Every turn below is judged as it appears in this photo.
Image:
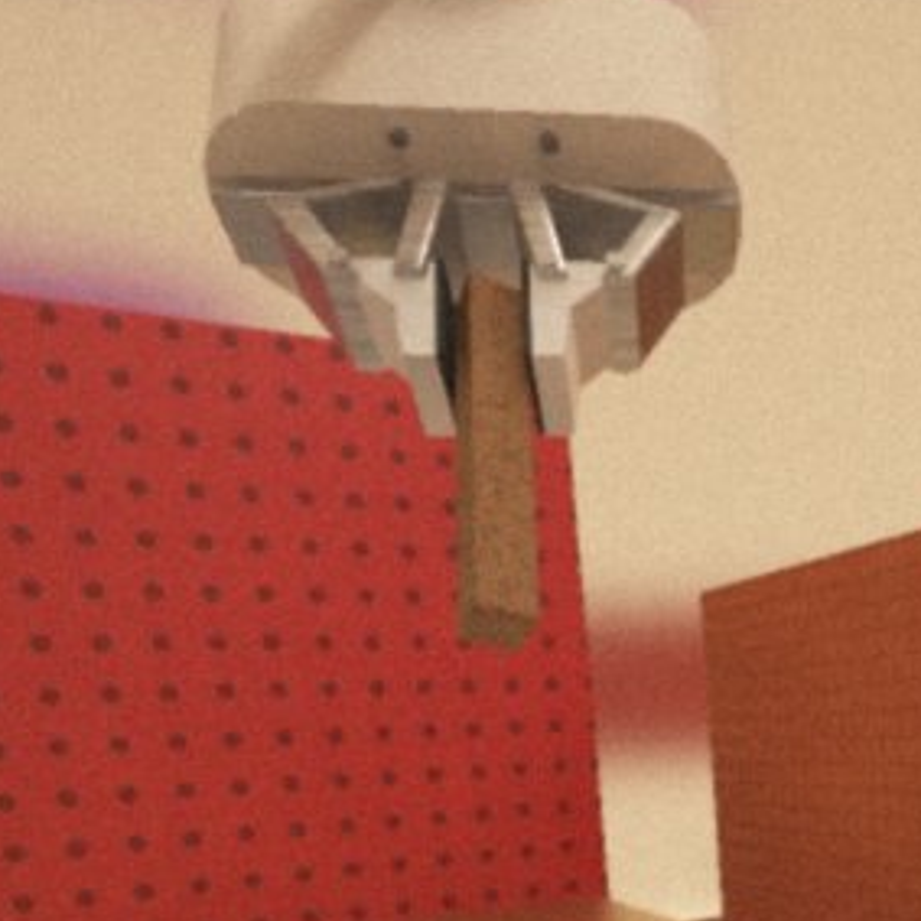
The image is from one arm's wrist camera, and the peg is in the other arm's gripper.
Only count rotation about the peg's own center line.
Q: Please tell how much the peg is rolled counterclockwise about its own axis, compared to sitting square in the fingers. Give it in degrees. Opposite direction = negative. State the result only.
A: -28
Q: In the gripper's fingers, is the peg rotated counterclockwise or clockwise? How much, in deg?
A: 28° clockwise
